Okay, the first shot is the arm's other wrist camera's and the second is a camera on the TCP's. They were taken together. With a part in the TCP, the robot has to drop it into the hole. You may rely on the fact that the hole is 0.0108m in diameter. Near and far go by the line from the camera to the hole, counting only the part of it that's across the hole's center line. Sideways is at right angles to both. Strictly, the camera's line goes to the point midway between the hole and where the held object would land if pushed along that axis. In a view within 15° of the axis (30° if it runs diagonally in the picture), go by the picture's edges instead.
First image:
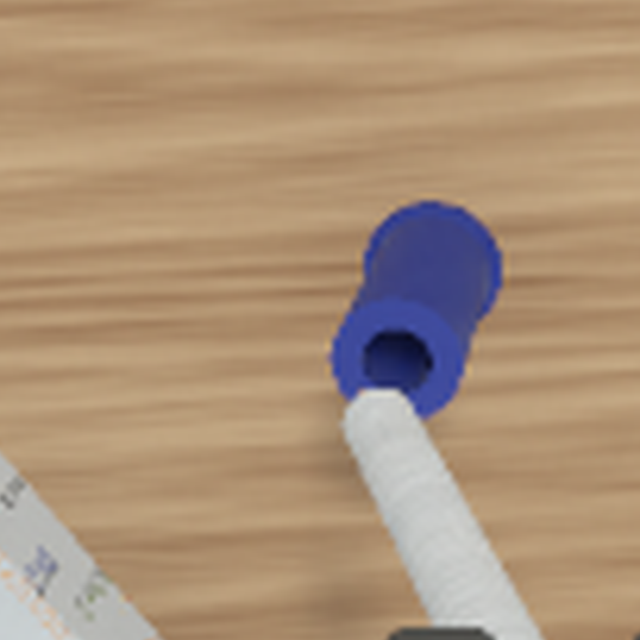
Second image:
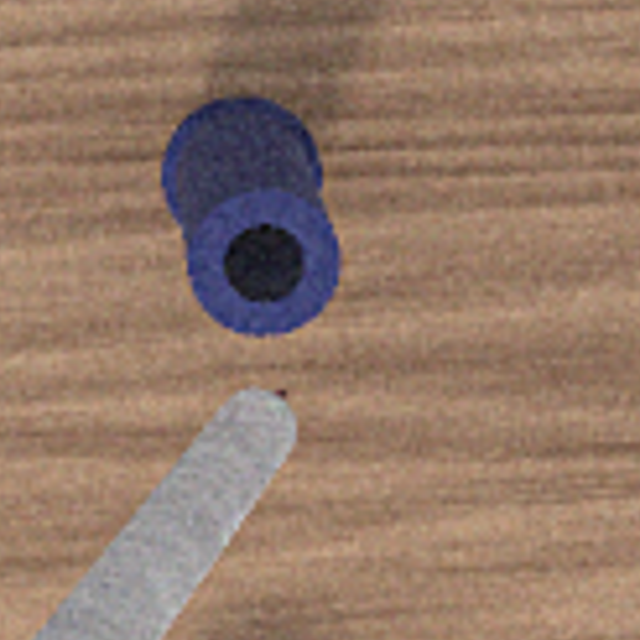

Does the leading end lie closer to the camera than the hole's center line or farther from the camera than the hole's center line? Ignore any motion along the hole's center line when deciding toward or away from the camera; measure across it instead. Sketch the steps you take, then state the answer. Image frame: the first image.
The first image: leading end at (362, 390), hole at (397, 361)
The second image: leading end at (282, 393), hole at (264, 264)
Let g be the gap along the axis, d the offset away from the first image's camera, and s the offset to the right in the first image
s ≈ -2.9 mm
In the first image it looks 5.3 mm out along the axis: 0.38 g + 0.93 d + 0.01 s = 5.3
In the second image it looks 15.4 mm out along the axis: 0.31 g - 0.74 d - 0.6 s = 15.4
Solving: g = 29.2 mm, d = -6.2 mm
So: closer
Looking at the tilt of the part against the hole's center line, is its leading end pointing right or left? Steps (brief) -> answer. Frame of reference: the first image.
Leading end at (362, 390)
50 mm back along its center line: (442, 546)
If it were straight, that would be at (292, 556)
The difference has a component of 135.6 px right
At about 9.04 px/mm, that's 135.6 / 9.04 = 15.0 mm
Its tail end leans asin(15.0 / 50) = 17° that way, so its leading end points left
So: left
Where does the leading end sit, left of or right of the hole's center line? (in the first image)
left
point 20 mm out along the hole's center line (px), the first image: (377, 411)
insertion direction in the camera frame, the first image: [0.00, -0.37, 0.93]
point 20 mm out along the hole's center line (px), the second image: (277, 313)
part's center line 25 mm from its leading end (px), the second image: (225, 469)
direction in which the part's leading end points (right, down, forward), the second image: [0.33, -0.34, 0.88]
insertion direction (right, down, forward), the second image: [0.00, -0.36, 0.93]
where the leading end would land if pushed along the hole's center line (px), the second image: (264, 314)
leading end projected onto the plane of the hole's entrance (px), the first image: (393, 318)
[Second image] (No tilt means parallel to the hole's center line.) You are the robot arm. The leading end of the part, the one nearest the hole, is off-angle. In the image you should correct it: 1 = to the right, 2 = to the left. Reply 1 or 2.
2
